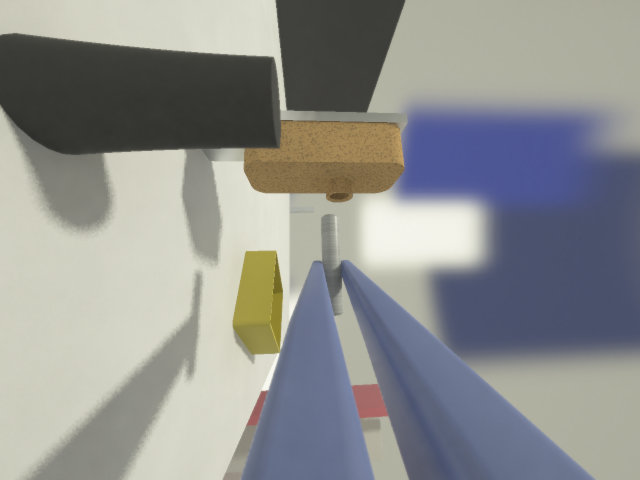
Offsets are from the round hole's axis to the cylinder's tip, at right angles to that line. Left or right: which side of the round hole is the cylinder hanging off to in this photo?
left
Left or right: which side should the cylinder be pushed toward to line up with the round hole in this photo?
right
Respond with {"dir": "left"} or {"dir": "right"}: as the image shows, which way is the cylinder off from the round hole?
{"dir": "left"}
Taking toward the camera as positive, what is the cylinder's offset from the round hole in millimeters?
8.2 mm
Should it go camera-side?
No.
